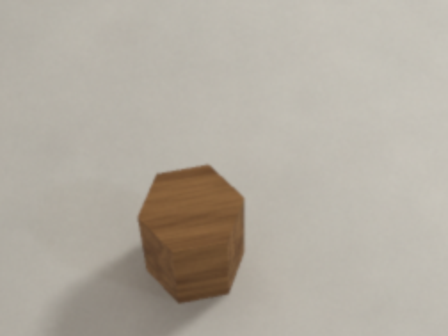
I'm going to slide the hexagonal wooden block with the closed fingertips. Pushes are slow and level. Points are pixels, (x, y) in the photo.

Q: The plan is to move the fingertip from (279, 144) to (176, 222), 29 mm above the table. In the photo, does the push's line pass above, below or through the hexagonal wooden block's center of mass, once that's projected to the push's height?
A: Above it

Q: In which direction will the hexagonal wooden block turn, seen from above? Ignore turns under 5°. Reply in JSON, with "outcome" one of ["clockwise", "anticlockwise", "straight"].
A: {"outcome": "anticlockwise"}
